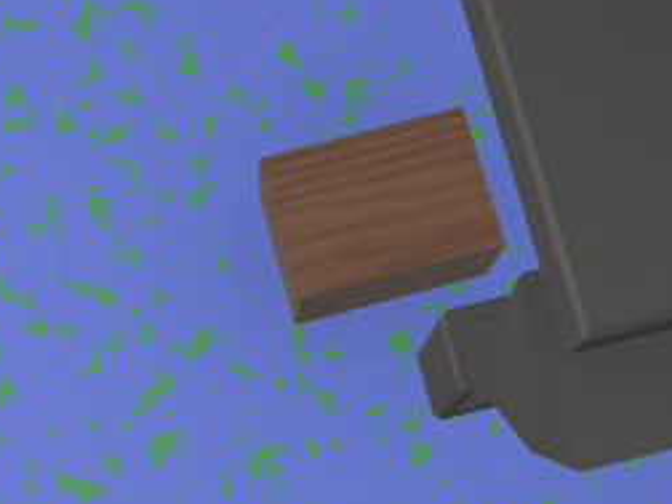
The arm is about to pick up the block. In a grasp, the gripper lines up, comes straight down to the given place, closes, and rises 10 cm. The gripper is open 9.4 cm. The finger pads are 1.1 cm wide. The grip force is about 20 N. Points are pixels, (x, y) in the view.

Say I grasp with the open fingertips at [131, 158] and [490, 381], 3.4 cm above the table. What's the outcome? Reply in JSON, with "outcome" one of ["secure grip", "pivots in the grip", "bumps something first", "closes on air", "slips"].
{"outcome": "closes on air"}
